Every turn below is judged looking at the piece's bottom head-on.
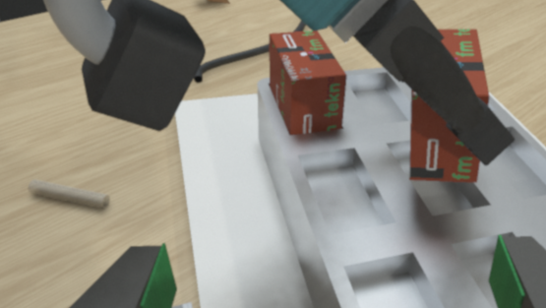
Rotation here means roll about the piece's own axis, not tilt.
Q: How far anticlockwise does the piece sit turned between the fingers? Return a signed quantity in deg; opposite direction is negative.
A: +30
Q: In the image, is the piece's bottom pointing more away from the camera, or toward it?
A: Away
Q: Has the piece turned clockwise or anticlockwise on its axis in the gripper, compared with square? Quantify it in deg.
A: Anticlockwise, 30 deg
